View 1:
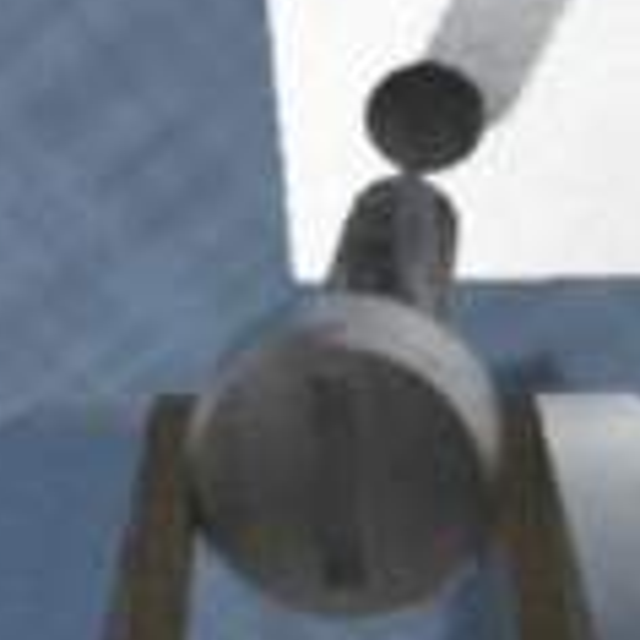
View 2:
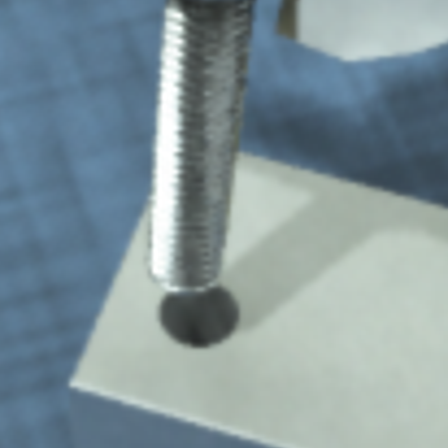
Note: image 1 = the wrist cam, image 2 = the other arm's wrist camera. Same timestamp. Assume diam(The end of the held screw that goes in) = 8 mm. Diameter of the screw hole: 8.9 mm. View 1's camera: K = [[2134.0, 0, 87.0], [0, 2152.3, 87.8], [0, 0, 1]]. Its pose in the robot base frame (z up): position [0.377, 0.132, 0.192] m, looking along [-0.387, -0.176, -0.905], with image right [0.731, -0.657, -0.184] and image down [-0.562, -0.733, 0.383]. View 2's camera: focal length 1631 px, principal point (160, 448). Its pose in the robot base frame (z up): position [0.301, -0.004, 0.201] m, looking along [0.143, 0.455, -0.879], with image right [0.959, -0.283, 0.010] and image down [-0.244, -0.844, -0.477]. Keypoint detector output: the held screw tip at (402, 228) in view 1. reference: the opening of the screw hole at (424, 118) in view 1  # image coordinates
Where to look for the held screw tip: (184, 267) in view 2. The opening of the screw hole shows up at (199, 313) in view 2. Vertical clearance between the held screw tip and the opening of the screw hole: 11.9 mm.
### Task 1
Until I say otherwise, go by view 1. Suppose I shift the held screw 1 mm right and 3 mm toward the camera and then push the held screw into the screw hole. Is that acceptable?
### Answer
Not yet. Swing the held screw's tail end 2° right and 10° away from the camera, pivoting on its tip. Then make that move, and slide it straight in.
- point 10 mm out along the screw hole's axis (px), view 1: (418, 178)
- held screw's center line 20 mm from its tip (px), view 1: (378, 323)
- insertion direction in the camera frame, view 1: [0.18, -0.38, 0.91]
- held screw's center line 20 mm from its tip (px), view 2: (199, 115)
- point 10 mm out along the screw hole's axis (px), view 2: (201, 260)
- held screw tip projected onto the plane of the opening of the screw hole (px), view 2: (181, 330)
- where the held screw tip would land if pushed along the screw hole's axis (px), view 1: (411, 154)
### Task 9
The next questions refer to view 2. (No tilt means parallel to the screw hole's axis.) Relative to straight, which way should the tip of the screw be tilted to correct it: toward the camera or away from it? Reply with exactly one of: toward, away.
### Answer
away
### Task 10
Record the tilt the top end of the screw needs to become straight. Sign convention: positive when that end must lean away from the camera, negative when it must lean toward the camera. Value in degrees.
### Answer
-10°
